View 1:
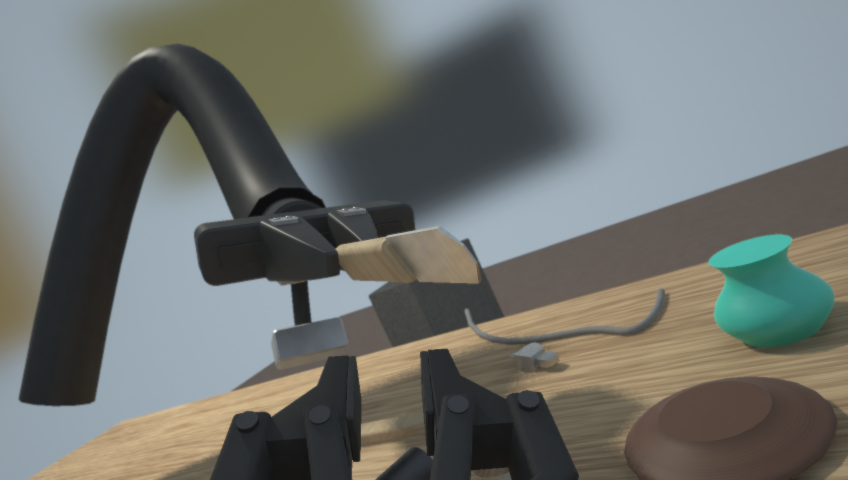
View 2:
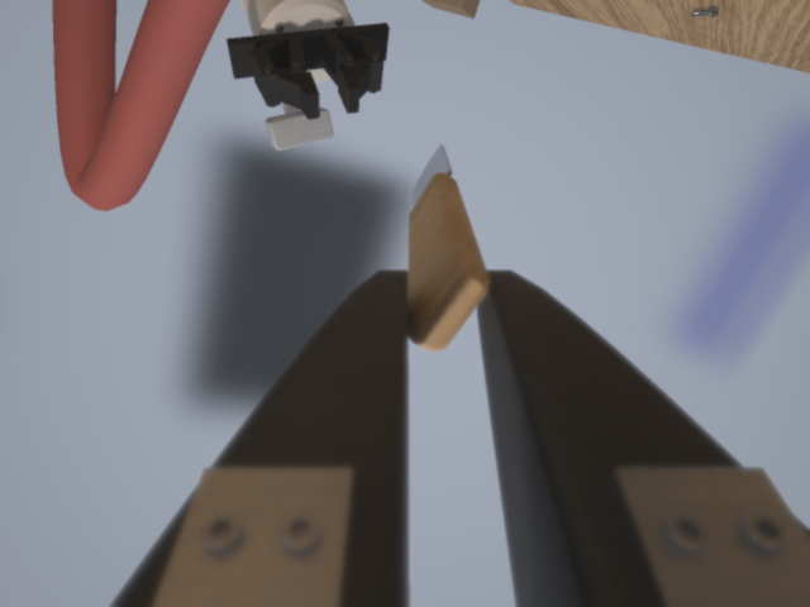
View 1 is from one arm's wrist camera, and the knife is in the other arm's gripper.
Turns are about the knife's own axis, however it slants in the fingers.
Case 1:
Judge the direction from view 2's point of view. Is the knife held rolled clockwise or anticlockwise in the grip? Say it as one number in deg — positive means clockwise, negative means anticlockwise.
+31
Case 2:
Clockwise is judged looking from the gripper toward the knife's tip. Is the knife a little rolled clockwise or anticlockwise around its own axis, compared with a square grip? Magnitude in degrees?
clockwise, 31°
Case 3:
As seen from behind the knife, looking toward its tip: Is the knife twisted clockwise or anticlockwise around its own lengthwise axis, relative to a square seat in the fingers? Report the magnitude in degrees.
clockwise, 31°
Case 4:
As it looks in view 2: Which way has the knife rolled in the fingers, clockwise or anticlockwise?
clockwise
